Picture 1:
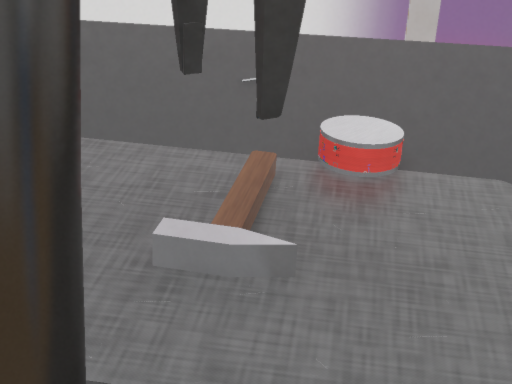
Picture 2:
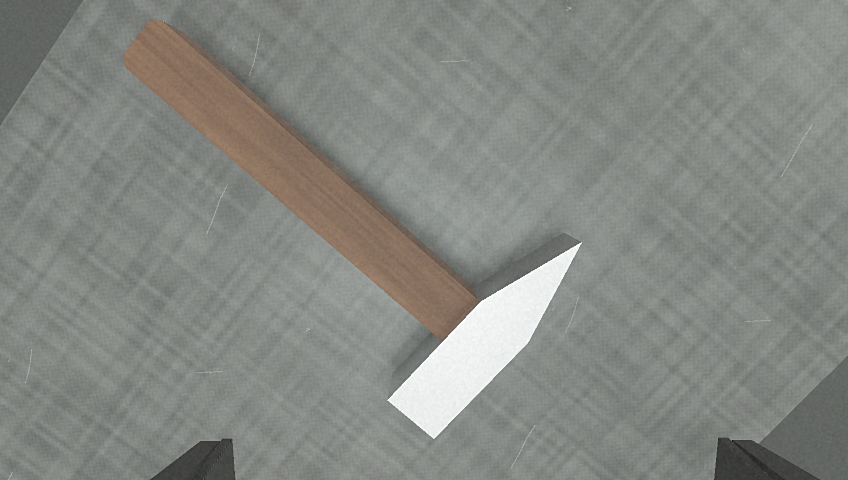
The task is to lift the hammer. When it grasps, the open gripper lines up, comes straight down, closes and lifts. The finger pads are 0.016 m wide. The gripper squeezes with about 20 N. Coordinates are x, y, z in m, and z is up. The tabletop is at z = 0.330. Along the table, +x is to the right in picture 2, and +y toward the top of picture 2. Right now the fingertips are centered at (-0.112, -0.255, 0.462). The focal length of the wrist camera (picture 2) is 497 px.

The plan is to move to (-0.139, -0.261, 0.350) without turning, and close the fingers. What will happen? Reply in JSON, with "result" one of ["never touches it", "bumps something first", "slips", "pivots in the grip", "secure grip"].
{"result": "bumps something first"}

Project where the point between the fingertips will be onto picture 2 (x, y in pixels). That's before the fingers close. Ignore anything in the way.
(390, 327)

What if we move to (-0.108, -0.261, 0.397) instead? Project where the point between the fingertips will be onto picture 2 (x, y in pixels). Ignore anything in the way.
(468, 373)

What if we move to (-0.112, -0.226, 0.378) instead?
(454, 265)

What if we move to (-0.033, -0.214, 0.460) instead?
(847, 292)

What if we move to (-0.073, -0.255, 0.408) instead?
(577, 368)

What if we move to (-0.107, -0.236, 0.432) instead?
(482, 342)

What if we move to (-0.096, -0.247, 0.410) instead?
(510, 350)
